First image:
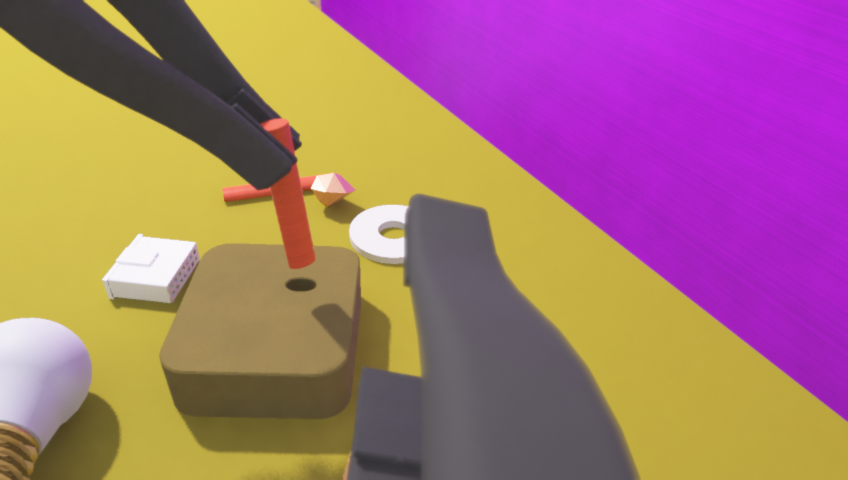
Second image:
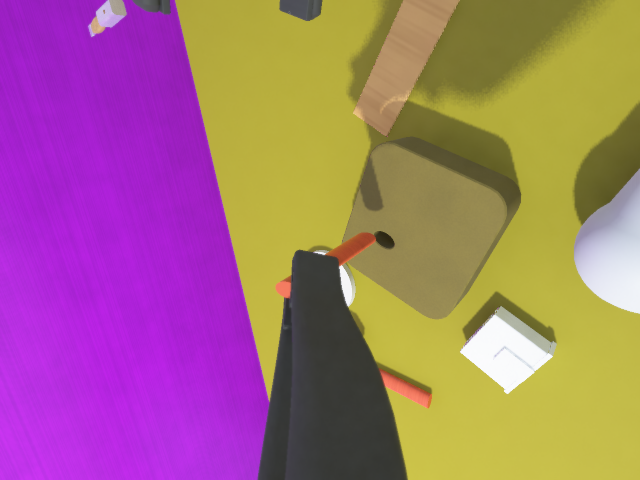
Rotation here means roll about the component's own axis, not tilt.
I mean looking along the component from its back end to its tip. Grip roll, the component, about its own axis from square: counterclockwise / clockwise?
counterclockwise
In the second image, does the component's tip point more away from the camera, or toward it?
away
